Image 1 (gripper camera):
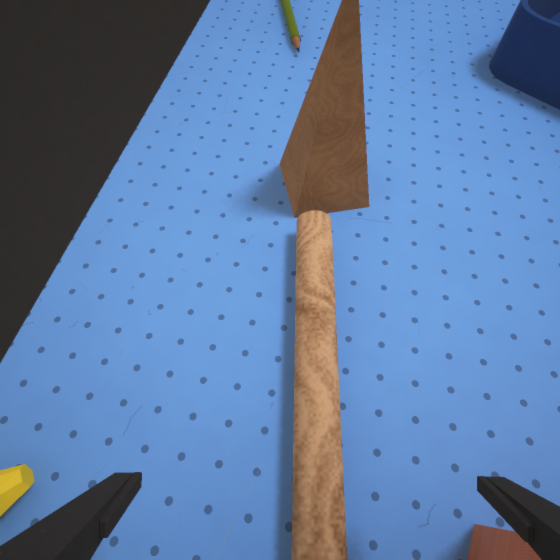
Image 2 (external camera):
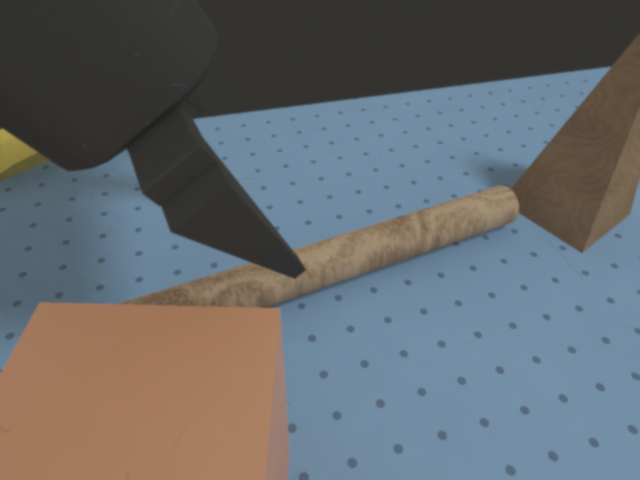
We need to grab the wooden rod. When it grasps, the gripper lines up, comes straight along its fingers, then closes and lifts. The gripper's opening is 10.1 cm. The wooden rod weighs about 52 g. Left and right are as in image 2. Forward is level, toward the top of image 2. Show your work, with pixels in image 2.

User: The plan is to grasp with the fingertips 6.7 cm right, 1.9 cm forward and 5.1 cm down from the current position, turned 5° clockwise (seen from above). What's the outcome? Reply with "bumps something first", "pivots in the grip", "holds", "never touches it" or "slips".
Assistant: Open fingertips: (347, 175) and (441, 310)
Their height above the table: 2.1 cm
Way in: clear.
The fingers overlap it by 0.3 cm from their tips.
They meet a corner or a slope.
That's too steep for friction to hold.
Answer: slips
